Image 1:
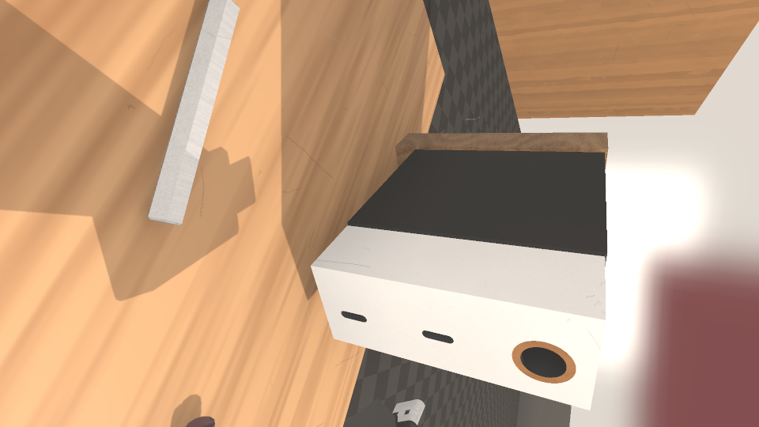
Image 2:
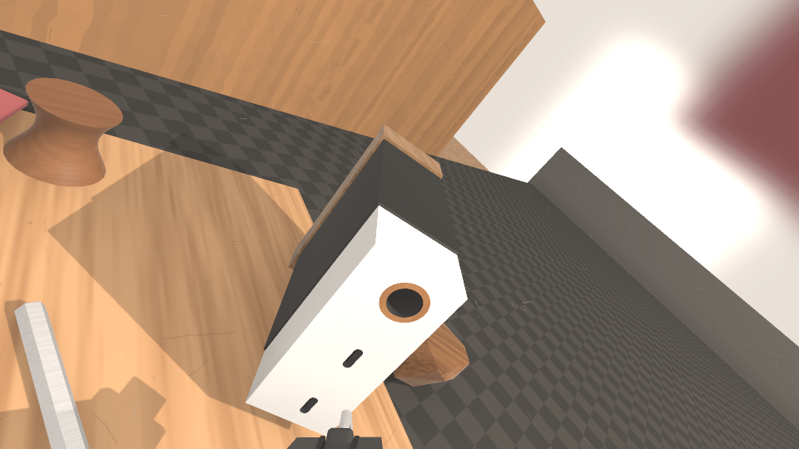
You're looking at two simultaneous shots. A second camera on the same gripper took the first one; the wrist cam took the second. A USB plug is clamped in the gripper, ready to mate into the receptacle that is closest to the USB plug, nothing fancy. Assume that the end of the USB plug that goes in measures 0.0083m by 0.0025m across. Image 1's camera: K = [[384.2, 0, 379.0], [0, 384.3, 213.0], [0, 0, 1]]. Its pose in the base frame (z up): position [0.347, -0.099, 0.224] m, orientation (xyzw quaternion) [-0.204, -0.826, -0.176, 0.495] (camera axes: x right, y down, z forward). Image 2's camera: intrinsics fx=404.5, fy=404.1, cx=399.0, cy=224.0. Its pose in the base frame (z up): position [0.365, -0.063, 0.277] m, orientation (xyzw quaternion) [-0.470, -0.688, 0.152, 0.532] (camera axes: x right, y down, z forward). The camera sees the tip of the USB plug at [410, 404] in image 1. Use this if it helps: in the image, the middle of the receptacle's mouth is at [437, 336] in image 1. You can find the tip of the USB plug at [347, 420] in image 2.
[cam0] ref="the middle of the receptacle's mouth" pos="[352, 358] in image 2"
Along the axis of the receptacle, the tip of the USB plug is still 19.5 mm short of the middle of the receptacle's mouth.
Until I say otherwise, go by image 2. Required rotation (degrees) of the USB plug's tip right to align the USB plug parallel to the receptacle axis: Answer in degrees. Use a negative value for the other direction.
-3

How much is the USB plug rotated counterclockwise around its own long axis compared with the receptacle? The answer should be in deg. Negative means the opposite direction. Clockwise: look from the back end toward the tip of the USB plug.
36

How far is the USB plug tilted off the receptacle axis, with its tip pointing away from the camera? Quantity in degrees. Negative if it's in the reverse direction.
2
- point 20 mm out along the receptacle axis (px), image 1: [409, 404]
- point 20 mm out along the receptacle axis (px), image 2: [345, 421]
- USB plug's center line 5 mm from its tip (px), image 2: [344, 439]
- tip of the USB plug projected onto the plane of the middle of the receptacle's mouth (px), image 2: [354, 359]
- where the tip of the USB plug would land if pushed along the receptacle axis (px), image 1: [438, 338]

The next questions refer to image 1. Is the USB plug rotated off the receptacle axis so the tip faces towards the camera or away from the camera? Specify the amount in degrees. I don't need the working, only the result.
away, 4 degrees

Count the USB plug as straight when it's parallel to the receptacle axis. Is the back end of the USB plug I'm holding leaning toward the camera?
Yes.
